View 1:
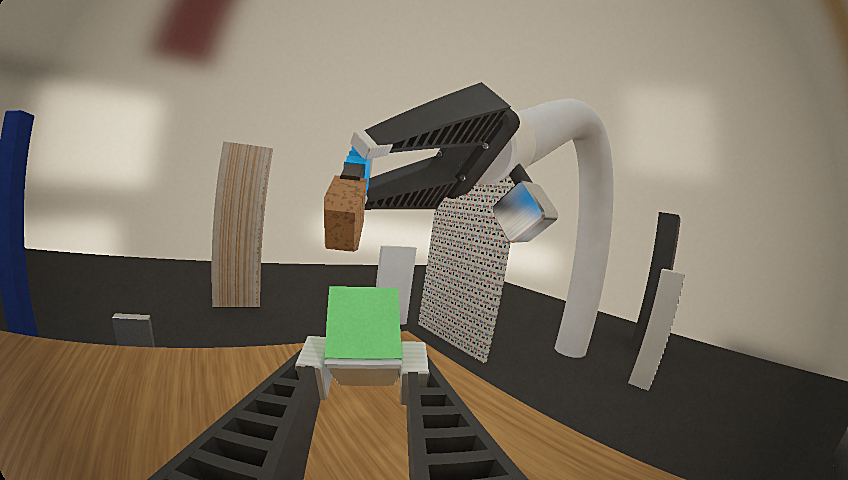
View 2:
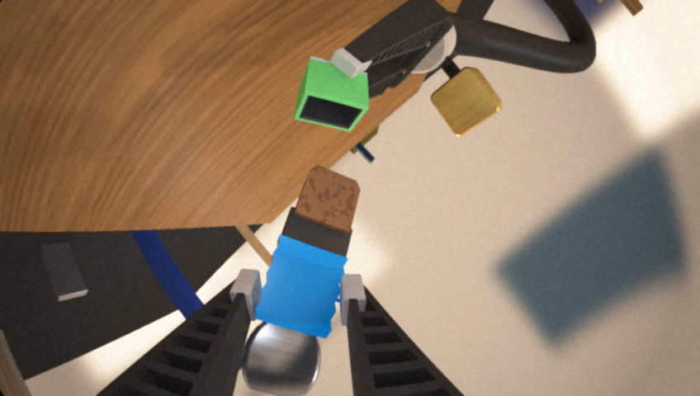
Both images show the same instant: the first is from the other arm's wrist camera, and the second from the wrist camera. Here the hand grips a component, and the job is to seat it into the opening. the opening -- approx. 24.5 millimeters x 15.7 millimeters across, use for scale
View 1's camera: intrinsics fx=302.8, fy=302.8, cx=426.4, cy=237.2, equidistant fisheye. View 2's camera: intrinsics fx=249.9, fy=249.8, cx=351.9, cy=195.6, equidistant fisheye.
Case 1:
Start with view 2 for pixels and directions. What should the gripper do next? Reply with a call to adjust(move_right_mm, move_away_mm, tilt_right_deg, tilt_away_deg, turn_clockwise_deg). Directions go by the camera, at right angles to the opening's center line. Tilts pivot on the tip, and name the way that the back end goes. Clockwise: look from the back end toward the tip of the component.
adjust(-3.0, -12.2, 13, 9, 3)
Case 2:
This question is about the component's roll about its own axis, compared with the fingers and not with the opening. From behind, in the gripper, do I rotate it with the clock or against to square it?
against
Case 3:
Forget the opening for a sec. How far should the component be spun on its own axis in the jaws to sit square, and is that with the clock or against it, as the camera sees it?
16 degrees against the clock
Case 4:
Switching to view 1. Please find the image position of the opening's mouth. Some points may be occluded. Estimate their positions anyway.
(365, 306)
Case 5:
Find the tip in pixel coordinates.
(339, 231)
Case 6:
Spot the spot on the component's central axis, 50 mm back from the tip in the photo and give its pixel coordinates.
(357, 176)
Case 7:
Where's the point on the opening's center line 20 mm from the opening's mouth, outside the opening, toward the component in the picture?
(366, 260)
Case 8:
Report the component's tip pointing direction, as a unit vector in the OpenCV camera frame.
[0.05, 0.60, -0.80]
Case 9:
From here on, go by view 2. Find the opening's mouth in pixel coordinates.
(329, 113)
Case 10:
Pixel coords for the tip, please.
(333, 178)
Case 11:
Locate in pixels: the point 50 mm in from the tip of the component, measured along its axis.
(301, 285)
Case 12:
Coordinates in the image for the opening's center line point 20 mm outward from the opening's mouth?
(327, 149)
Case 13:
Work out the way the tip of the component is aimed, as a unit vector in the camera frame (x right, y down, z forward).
[0.21, -0.84, 0.50]
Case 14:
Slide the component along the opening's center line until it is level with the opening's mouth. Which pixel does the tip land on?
(335, 128)
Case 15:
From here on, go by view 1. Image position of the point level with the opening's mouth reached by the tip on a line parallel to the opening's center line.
(333, 297)
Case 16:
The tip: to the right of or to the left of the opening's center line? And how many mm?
Left, 11 mm
